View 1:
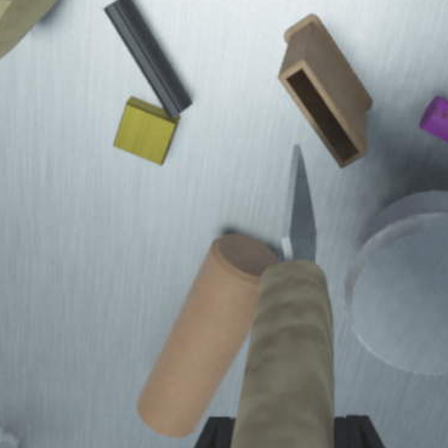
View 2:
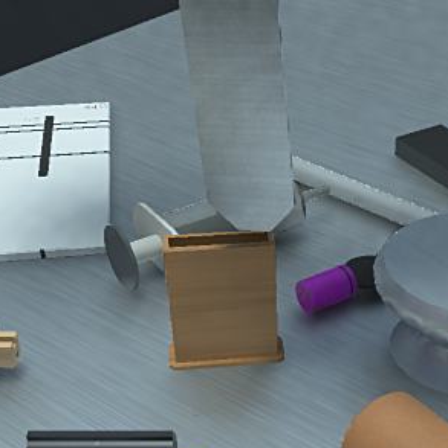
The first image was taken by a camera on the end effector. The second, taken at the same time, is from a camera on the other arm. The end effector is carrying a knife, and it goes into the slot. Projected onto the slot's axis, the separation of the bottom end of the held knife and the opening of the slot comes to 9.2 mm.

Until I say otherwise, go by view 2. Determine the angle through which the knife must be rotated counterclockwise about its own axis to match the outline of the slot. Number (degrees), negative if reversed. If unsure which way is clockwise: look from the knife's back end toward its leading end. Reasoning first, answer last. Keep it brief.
Across its leading end, its midline runs from (238, 228) to (270, 231)
Matched to the slot, that would run from (237, 231) to (271, 228)
So it's rolled about 23° clockwise
Answer: 23
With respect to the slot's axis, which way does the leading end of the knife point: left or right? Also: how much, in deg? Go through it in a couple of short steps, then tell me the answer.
Leading end at (254, 230)
50 mm back along its center line: (233, 44)
If it were straight, that would be at (246, 48)
The difference has a component of 13.0 px left
At about 4.16 px/mm, that's 13.0 / 4.16 = 3.1 mm
Its back end leans asin(3.1 / 50) = 4° that way, so its leading end points right
Answer: 4 degrees right
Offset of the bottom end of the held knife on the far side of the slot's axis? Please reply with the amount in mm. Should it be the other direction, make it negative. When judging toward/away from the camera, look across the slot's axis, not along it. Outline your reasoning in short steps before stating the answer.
View 2: leading end at (254, 230), slot at (218, 239)
View 1: leading end at (306, 178), slot at (323, 116)
Let g be the gap along the axis, d the offset away from view 2's camera, and s the offset to the right in view 2
s ≈ 10.1 mm
In view 2 it looks 2.1 mm out along the axis: 0.86 g + 0.52 d - 0.01 s = 2.1
In view 1 it looks -2.5 mm across the axis (right is positive): 0.79 d + 0.61 s = -2.5
Solving: g = 9.2 mm, d = -11.0 mm
Answer: -11.0
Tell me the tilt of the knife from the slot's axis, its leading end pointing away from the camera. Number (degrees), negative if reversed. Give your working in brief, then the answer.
If it were straight, the knife would be seen about 59° from end-on
It's seen about 64° from end-on
Its back end leans 64 - 59 = 5° farther from the camera, so its leading end points closer to the camera
Answer: -5
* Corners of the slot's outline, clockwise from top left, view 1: (285, 78), (302, 67), (359, 152), (343, 162)
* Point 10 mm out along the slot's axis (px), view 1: (321, 130)
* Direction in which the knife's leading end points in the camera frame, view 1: [0.08, -0.43, 0.90]
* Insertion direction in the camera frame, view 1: [0.12, -0.51, 0.85]
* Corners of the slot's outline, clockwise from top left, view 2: (168, 237), (267, 231), (269, 241), (168, 247)
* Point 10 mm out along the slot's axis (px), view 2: (216, 208)
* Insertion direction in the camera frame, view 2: [-0.02, 0.77, 0.64]
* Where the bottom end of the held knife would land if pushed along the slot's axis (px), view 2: (255, 258)
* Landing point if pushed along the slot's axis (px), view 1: (308, 164)
